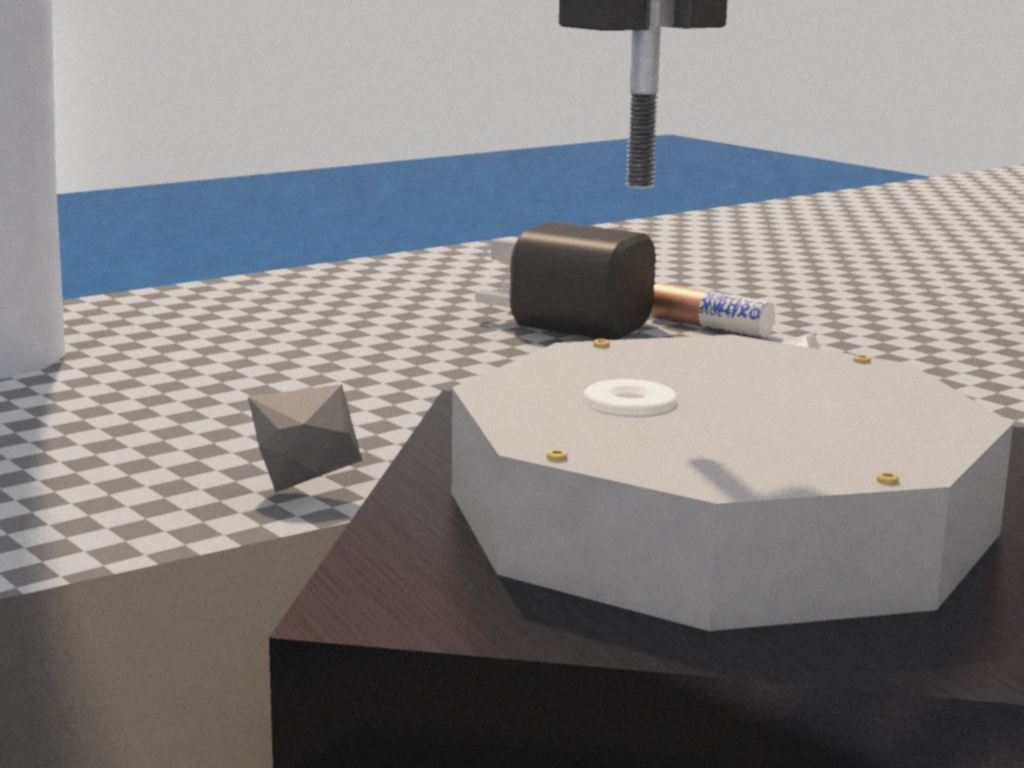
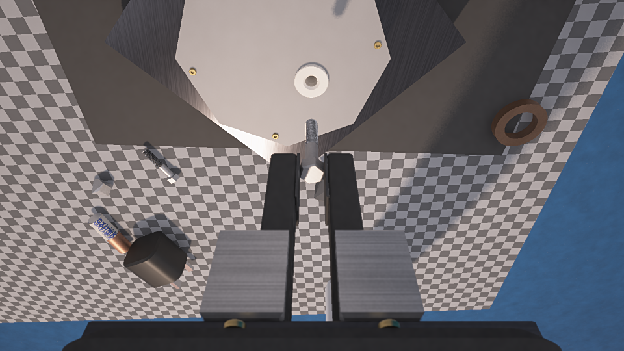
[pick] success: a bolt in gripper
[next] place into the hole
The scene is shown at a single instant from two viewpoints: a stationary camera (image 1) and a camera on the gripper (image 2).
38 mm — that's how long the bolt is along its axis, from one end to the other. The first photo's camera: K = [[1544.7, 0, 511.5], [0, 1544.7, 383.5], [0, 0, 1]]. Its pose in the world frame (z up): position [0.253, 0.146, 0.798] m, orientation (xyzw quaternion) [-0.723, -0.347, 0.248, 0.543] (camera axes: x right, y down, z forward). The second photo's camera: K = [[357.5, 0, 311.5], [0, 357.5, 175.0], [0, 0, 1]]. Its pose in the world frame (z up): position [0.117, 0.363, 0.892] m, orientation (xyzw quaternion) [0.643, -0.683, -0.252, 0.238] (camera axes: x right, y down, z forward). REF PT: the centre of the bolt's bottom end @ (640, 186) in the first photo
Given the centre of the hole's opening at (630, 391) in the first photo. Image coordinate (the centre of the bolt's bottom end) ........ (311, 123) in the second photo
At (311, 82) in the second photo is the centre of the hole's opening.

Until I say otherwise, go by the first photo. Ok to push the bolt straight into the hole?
Yes. It's lined up and straight, so push it straight in.
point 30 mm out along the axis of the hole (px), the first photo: (636, 255)
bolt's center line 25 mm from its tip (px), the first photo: (645, 62)
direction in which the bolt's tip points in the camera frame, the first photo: [-0.02, 0.96, 0.29]
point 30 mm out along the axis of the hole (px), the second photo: (311, 108)
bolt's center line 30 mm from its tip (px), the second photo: (311, 162)
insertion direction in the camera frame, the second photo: [0.00, -0.65, 0.76]
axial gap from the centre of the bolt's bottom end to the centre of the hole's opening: 44.6 mm
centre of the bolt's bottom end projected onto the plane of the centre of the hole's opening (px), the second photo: (311, 81)
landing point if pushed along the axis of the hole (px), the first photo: (631, 392)
